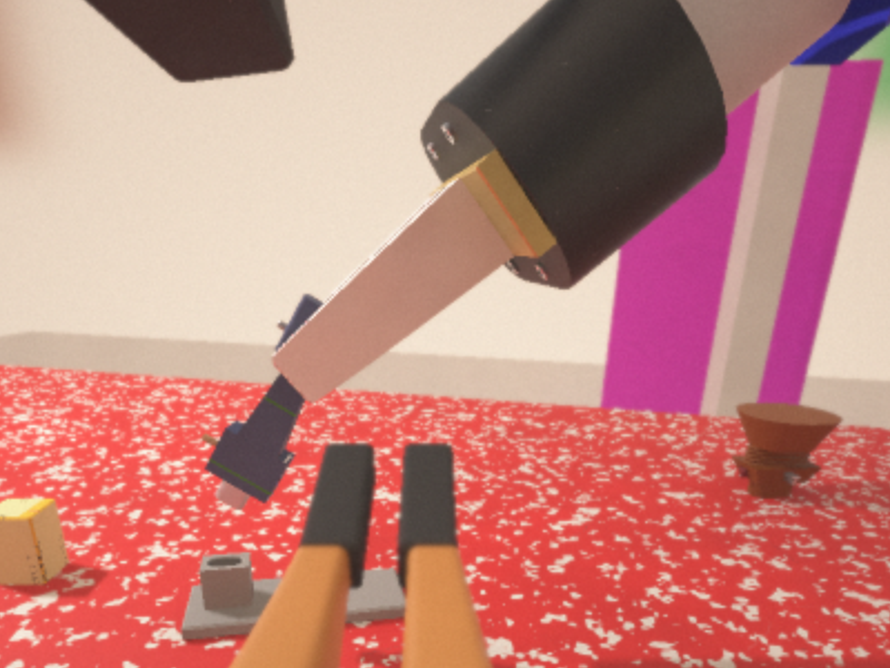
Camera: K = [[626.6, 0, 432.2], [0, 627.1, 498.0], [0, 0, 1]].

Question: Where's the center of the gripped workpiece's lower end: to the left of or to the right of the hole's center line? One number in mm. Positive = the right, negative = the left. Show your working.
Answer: Bottom at [228, 501], hole at [225, 561]
Gap along the axis ≈ 26.7 mm
Pushed straight in, it lands at [236, 572]
Its miss has a component of 10.1 px to the right
Scale that way ≈ 2.99 px/mm
Offset = 10.1 / 2.99 = 3.4 mm
=> 3.4
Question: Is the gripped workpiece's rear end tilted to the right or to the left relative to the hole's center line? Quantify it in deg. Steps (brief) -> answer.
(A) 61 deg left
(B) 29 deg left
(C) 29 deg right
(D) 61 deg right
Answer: Bottom at [228, 501]
30 mm back along its center line: [269, 426]
If it were straight, that would be at [219, 412]
The difference has a component of 48.5 px to the right
At about 3.31 px/mm, that's 48.5 / 3.31 = 14.7 mm
Its rear end leans asin(14.7 / 30) = 29° that way, so its bottom points to the left
=> C
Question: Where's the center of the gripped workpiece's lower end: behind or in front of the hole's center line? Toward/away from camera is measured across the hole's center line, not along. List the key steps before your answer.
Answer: Bottom at [228, 501], hole at [225, 561]
Gap along the axis ≈ 26.7 mm
Pushed straight in, it lands at [236, 572]
Its miss has a component of 12.9 px toward the viewer
Scale that way ≈ 1.31 px/mm
Offset = 12.9 / 1.31 = 9.8 mm
=> in front
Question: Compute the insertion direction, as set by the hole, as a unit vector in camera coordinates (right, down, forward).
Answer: [-0.02, 0.93, 0.38]
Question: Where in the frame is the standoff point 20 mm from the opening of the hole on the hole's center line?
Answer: [219, 509]
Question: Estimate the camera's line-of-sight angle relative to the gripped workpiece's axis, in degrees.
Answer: 62
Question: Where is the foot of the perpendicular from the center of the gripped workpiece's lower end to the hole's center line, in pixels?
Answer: [217, 492]
